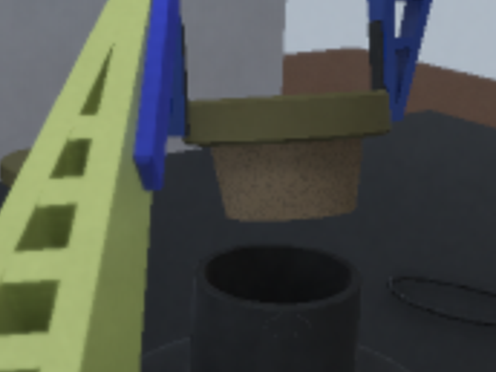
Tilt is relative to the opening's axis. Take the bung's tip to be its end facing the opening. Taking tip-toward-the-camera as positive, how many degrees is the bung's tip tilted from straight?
12.5 degrees
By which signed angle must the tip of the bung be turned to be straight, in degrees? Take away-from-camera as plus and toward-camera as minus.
+12.5°
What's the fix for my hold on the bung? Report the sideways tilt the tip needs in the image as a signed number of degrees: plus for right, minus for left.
-6.2°
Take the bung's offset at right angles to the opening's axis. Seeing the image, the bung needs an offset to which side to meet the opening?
The left
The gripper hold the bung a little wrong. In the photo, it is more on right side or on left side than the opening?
Right side
